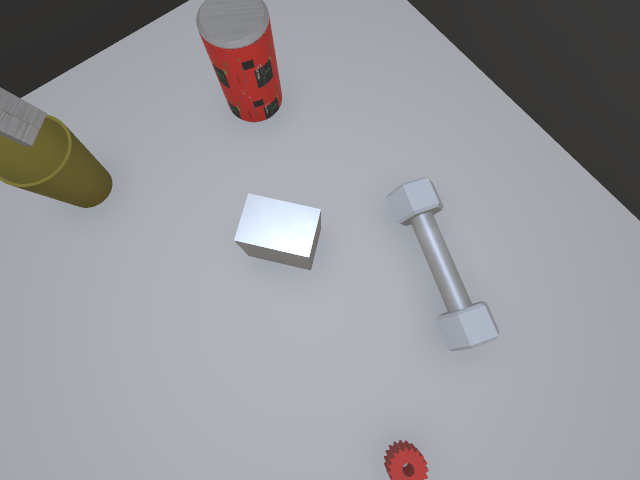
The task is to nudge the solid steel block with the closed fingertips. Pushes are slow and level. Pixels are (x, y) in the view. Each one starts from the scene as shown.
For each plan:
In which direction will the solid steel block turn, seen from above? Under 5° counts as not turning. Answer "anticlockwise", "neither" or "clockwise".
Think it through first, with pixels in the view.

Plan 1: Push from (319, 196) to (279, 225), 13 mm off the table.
Center of mass: (281, 234)
Looking along the push, its line passes 16 mm right of the center of mass.
Pushing on the right turns it counterclockwise.
Answer: anticlockwise

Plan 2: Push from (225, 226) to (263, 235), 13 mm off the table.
Center of mass: (281, 234)
The line of the push goes through the center of mass.
That leaves almost no lever to turn it.
Answer: neither

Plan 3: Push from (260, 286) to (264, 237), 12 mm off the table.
Center of mass: (281, 234)
Looking along the push, its line passes 21 mm left of the center of mass.
Pushing on the left turns it clockwise.
Answer: clockwise
